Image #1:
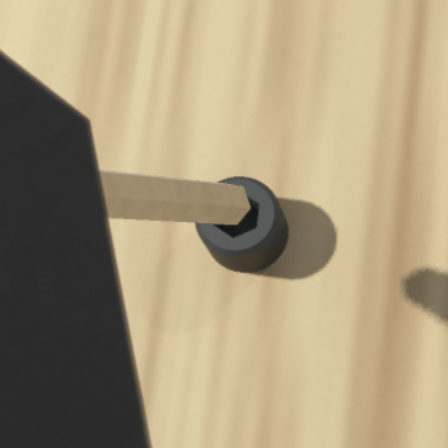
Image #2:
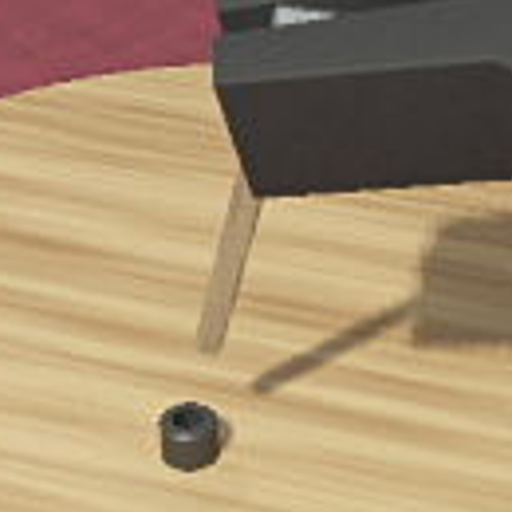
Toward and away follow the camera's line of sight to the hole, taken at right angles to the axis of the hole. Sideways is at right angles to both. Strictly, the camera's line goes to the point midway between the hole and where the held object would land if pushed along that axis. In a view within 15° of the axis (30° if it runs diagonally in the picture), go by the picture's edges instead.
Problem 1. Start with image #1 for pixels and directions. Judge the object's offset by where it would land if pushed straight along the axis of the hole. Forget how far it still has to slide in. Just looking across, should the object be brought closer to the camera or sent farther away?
farther away

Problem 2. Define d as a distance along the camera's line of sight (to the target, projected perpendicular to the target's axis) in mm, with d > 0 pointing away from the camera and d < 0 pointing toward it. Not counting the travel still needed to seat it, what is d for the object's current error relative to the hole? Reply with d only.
-3

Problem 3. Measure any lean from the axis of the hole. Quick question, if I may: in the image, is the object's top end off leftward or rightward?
It is off 19.5° leftward.

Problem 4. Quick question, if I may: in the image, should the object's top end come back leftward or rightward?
It should come back 19.5° rightward.

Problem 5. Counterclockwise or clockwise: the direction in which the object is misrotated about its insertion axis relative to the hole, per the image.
counterclockwise

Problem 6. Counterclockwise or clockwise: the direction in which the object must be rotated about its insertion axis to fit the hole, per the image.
clockwise

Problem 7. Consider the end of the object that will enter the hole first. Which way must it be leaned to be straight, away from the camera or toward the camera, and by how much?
Toward the camera, 8.2°

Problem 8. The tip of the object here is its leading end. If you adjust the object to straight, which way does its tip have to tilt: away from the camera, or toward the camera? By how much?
Toward the camera, 8.2 degrees
